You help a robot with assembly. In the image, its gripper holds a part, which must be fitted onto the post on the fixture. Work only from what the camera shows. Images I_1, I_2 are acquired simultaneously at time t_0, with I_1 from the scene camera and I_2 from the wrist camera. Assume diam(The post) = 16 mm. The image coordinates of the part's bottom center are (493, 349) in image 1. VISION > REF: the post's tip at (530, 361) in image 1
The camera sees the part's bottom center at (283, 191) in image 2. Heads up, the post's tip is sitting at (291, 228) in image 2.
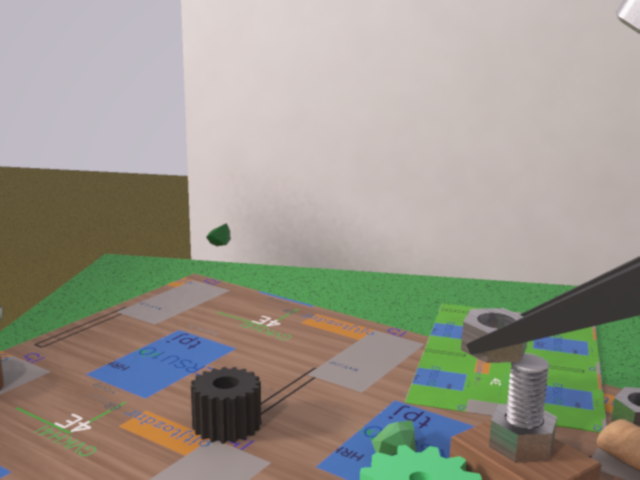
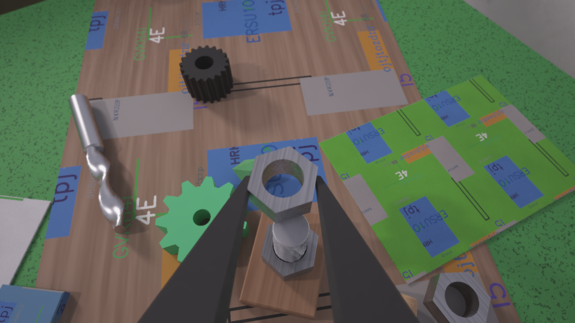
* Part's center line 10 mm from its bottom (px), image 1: (496, 328)
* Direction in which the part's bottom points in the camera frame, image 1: [-0.03, 0.95, 0.32]
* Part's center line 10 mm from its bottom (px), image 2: (283, 181)
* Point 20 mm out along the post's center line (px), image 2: (292, 211)
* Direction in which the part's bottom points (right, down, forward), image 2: [-0.01, 0.47, 0.88]
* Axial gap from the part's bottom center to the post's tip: 1.7 mm
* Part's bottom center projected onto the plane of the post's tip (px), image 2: (283, 192)
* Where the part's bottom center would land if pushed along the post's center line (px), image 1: (493, 352)

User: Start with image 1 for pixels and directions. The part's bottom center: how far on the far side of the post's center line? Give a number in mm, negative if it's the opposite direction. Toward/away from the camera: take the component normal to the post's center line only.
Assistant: 4.2

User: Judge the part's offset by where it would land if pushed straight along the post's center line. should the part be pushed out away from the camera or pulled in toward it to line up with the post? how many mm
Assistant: pulled in toward the camera, 4.2 mm

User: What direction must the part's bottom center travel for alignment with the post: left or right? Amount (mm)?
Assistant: 15.6 mm right

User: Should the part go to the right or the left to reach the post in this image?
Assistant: The right
